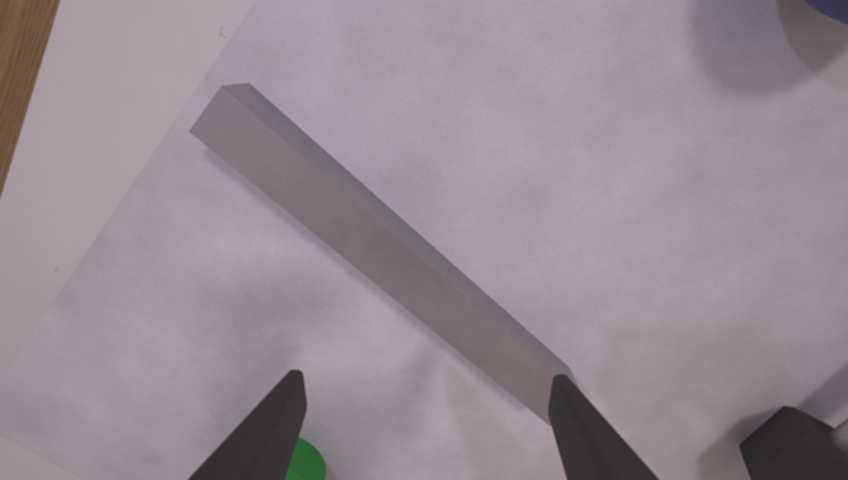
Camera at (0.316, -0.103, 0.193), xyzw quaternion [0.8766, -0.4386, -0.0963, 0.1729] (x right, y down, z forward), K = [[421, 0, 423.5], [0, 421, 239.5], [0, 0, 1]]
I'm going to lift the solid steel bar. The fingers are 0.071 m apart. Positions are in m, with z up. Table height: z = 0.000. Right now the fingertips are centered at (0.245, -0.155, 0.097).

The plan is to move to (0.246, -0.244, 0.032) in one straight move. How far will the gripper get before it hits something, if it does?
All the way

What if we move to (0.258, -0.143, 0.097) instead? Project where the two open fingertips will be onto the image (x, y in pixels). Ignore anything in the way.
(290, 337) and (549, 341)
